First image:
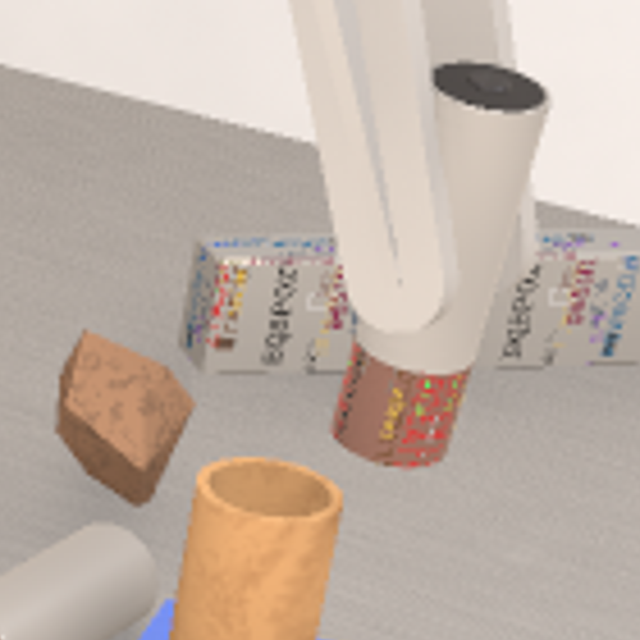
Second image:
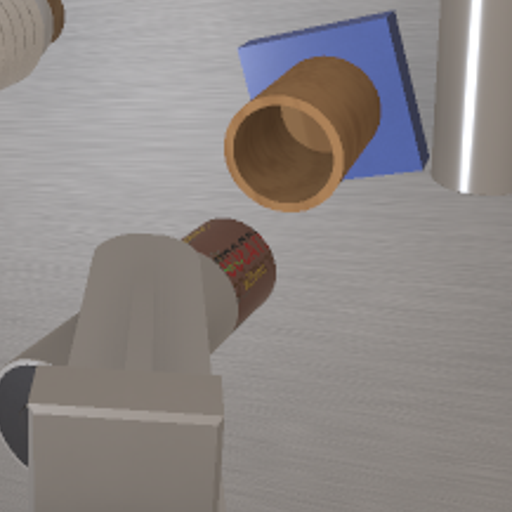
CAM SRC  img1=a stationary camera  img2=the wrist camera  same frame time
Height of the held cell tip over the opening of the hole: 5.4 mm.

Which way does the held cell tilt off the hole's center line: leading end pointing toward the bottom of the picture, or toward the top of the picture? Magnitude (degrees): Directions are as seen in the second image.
down, 2°
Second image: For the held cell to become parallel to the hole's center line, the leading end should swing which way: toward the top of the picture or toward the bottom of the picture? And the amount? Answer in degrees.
up, 2°
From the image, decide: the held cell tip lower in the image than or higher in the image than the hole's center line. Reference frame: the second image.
lower
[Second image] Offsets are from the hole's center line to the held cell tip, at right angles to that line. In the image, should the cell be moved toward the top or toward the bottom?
Top
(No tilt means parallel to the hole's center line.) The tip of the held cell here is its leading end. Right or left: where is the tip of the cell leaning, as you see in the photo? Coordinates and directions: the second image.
right
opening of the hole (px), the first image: (270, 489)
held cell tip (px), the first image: (388, 438)
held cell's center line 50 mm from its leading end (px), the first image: (458, 192)
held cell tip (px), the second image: (231, 263)
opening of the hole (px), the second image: (282, 154)
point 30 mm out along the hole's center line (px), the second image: (233, 205)
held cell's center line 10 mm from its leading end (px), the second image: (211, 280)
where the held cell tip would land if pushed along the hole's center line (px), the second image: (239, 253)
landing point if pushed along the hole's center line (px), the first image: (383, 465)
